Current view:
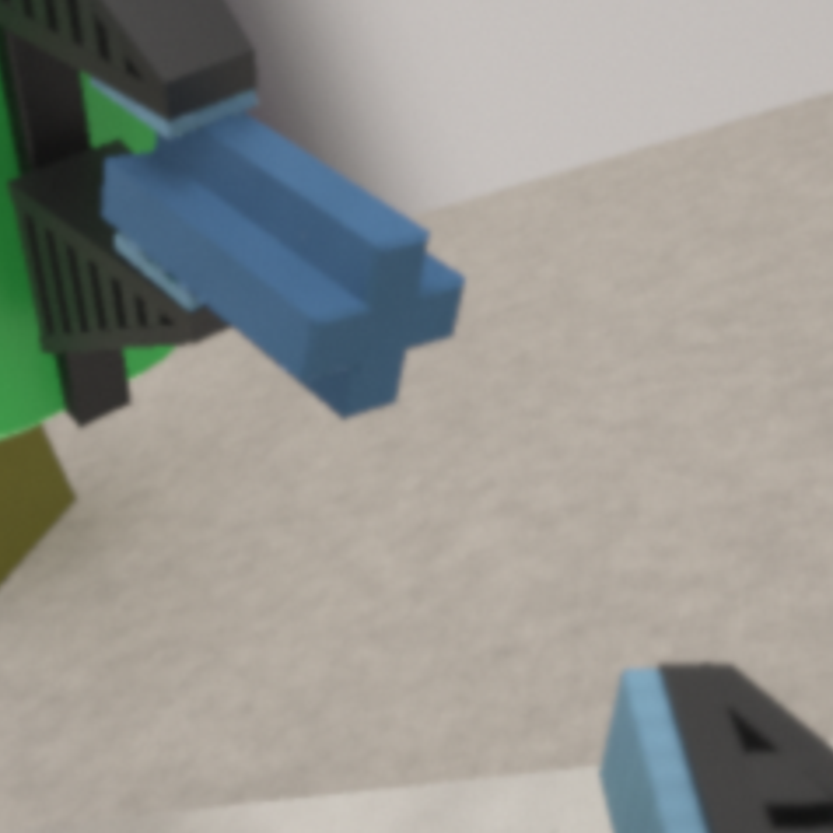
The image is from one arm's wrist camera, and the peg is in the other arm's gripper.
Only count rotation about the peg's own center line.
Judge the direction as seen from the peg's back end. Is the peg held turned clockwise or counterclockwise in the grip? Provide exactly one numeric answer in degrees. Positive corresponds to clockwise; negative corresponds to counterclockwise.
-13

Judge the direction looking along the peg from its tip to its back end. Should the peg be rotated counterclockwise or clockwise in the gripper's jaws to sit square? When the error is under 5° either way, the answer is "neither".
Counterclockwise

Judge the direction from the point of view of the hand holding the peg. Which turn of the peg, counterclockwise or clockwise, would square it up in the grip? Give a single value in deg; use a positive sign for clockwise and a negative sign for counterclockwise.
13
